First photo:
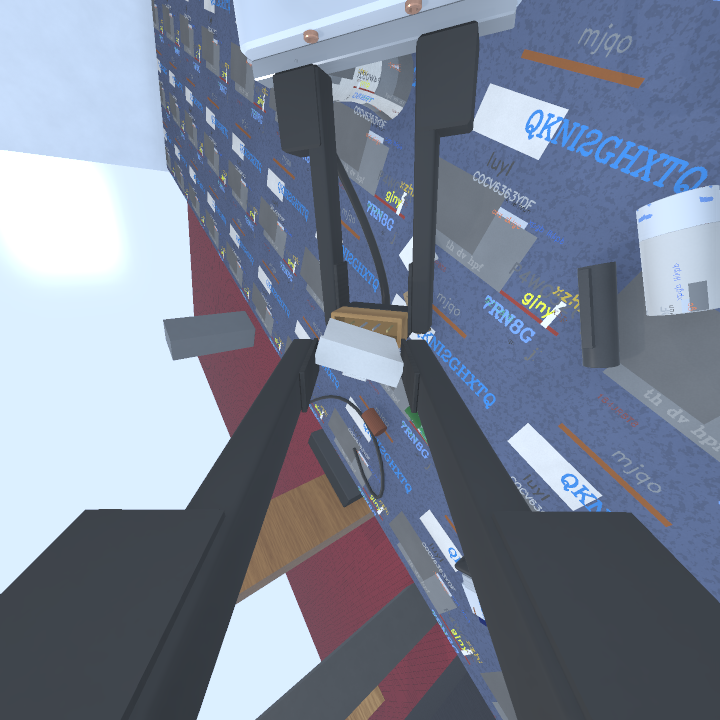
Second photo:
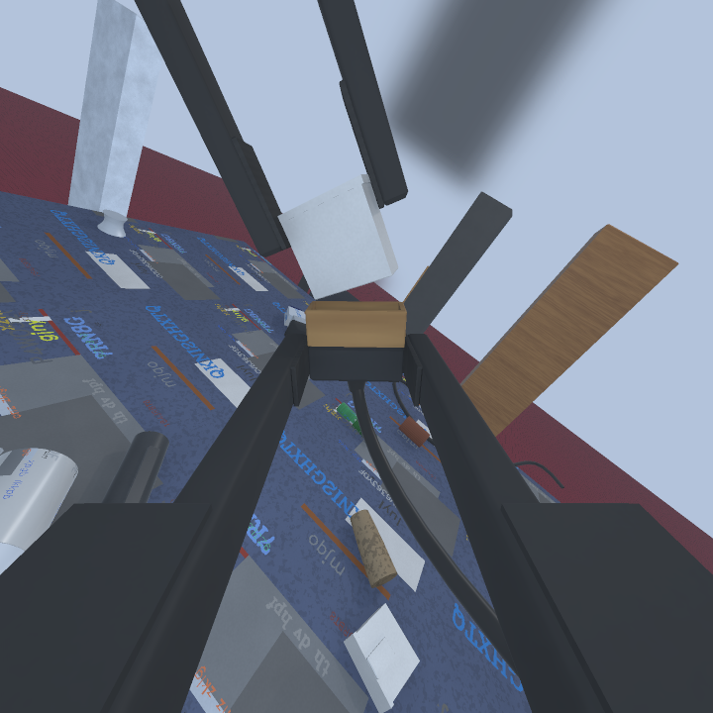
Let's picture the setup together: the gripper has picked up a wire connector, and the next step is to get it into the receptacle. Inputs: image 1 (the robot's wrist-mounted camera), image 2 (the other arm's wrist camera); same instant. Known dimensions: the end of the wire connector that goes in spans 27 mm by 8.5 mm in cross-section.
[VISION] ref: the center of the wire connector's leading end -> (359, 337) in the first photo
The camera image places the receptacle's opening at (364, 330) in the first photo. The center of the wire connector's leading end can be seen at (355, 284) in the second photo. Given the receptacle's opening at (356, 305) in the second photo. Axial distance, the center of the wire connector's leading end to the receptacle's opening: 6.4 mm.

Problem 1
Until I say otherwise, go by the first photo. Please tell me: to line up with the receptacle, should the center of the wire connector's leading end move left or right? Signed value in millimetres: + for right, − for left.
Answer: 0

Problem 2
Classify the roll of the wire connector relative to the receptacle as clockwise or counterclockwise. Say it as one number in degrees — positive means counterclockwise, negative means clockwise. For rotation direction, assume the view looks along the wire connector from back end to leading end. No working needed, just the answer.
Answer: -18

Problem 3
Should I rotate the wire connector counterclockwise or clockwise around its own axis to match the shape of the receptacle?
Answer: counterclockwise

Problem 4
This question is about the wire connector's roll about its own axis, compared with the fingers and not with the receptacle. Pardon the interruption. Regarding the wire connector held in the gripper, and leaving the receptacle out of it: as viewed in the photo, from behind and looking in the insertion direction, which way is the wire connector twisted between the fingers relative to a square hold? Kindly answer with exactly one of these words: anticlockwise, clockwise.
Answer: clockwise

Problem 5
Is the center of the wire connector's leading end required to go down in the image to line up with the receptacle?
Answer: no

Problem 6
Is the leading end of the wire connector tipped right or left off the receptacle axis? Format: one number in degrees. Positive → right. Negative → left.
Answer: -21
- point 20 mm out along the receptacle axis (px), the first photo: (345, 345)
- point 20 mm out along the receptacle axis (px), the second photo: (356, 238)
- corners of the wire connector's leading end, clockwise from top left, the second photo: (315, 300), (325, 291), (398, 268), (392, 276)
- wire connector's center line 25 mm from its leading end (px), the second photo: (323, 202)
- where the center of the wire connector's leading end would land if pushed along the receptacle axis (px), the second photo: (355, 304)
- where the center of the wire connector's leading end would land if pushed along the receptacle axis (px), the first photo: (365, 333)
